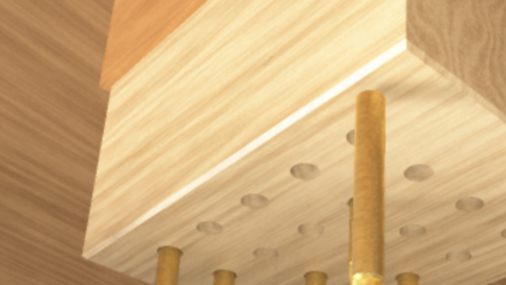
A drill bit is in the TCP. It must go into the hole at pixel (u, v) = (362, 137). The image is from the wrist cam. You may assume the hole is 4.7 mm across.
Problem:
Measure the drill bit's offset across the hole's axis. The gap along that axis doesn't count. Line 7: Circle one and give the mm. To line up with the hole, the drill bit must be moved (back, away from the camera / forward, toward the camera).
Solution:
Back, away from the camera, 10.3 mm
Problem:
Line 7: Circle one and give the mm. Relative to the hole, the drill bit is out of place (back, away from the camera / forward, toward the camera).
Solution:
Forward, toward the camera, 10.3 mm
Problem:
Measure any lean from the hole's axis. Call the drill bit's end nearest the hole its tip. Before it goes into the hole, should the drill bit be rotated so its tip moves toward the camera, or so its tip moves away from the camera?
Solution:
It should be rotated so its tip moves away from the camera.
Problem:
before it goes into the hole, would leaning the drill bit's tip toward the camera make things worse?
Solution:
yes
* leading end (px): (370, 97)
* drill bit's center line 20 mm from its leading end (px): (368, 233)
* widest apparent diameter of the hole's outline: 32 px
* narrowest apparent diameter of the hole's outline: 20 px
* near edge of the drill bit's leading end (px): (370, 88)
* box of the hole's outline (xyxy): [346, 127, 378, 147]
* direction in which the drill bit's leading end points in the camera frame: [0.02, -0.93, 0.36]
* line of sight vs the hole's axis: 53.5 degrees
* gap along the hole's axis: 0.11 cm
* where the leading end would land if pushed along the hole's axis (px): (370, 90)
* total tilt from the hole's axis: 3.2 degrees
